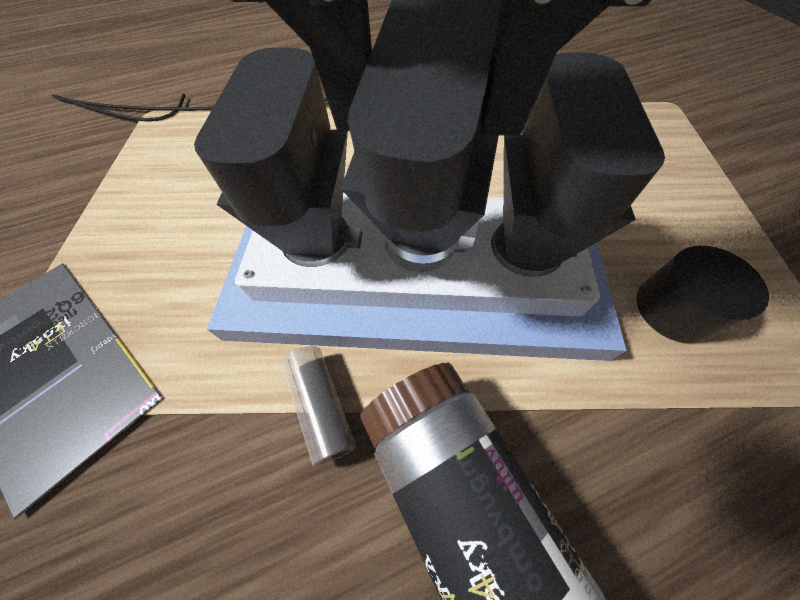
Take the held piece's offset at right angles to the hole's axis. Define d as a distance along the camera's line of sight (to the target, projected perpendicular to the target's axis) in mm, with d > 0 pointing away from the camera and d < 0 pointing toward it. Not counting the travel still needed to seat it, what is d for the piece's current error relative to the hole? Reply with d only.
-6

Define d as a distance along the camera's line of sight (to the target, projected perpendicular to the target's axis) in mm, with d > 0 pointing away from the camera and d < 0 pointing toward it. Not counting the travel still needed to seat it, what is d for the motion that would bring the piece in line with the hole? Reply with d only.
6

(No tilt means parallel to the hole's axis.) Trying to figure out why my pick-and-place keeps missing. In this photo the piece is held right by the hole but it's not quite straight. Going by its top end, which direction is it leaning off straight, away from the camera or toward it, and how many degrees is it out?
Toward the camera, 9°

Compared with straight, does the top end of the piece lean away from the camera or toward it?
toward

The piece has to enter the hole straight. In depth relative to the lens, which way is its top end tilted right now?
Toward the lens

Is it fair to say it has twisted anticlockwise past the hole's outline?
No

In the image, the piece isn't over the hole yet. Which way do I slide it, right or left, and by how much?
Left, 1 mm

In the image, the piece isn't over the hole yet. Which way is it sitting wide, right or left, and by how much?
Right, 1 mm
